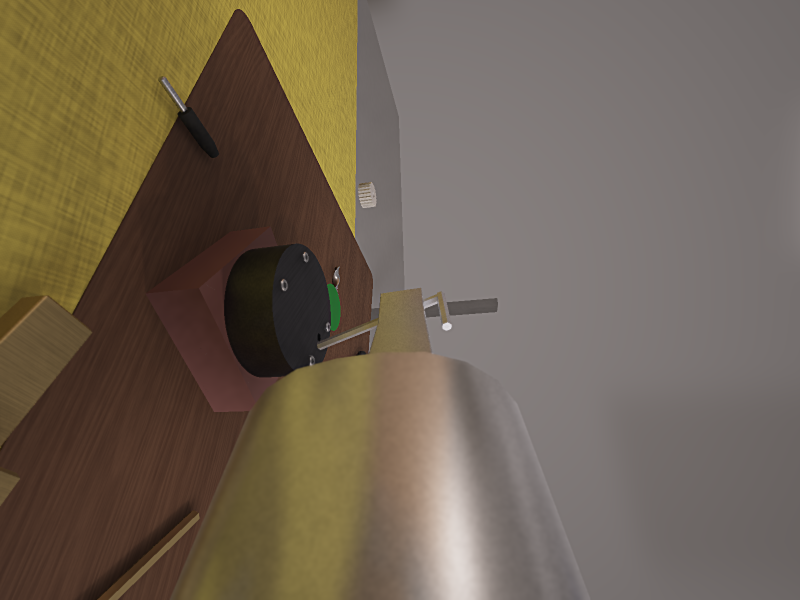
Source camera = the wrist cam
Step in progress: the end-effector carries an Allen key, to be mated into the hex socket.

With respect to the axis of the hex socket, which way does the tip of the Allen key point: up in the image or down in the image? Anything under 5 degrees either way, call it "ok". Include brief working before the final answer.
Tip at (318, 346)
50 mm back along its center line: (397, 314)
If it were straight, that would be at (404, 340)
The difference has a component of 26.2 px up in the image
At about 1.84 px/mm, that's 26.2 / 1.84 = 14.2 mm
Its rear end leans asin(14.2 / 50) = 16° that way, so its tip points down in the image
Answer: Down
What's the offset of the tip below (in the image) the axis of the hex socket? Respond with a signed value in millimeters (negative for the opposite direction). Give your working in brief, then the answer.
Tip at (318, 346), hex socket at (319, 337)
Gap along the axis ≈ 5.5 mm
Pushed straight in, it lands at (309, 346)
Its miss has a component of 8.9 px down in the image
Scale that way ≈ 1.69 px/mm
Offset = 8.9 / 1.69 = 5.3 mm
Answer: 5.3
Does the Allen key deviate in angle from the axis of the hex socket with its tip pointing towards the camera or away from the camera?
Away
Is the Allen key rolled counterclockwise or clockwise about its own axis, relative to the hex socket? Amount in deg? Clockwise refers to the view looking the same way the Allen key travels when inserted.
Unclear from this view: probably between 4 degrees clockwise and 52 degrees counterclockwise. A closer look or another angle would help.
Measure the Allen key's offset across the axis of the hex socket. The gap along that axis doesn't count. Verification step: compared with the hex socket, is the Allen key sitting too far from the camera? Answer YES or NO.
NO
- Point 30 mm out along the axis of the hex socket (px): (366, 334)
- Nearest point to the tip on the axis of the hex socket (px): (327, 336)
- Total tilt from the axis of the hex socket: 17 degrees
